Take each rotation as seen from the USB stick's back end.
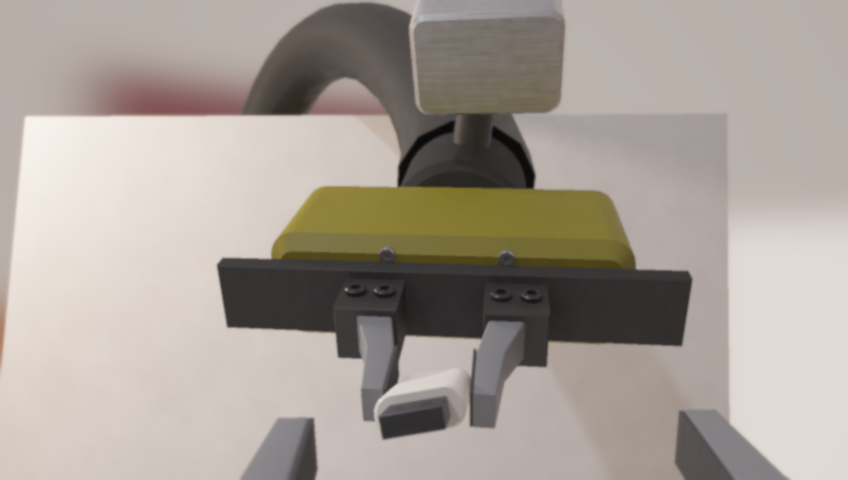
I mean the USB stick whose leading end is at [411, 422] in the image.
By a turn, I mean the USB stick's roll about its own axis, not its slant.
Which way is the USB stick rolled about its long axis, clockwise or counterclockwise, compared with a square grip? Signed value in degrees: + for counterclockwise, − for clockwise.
-12
